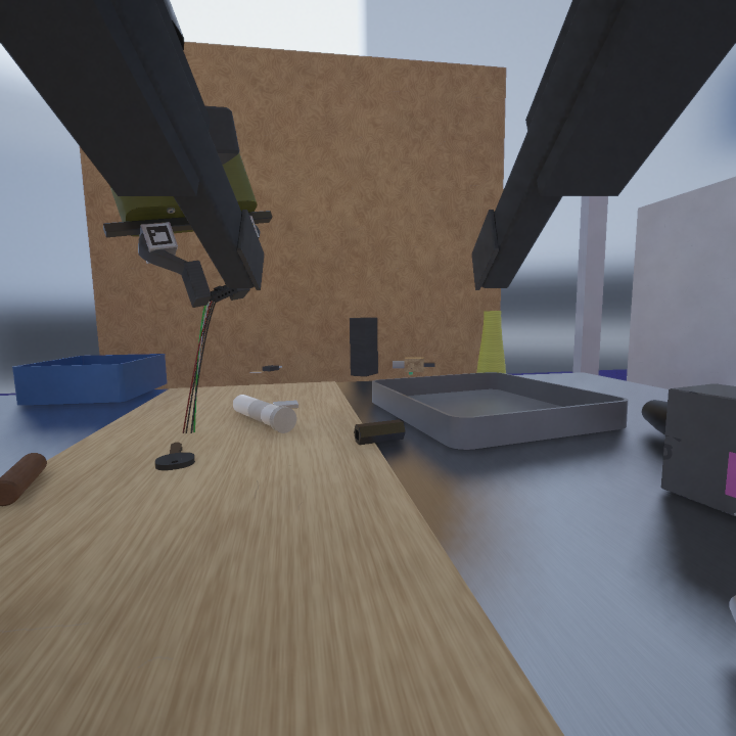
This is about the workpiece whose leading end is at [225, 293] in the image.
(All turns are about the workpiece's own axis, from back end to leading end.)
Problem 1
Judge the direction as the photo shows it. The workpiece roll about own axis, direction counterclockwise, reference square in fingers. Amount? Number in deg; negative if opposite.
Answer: 15
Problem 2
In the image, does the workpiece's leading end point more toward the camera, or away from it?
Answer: toward
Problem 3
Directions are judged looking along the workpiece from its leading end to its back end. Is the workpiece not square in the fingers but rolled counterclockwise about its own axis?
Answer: yes
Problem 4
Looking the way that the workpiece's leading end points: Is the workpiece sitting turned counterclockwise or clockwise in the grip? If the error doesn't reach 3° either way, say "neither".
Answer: clockwise
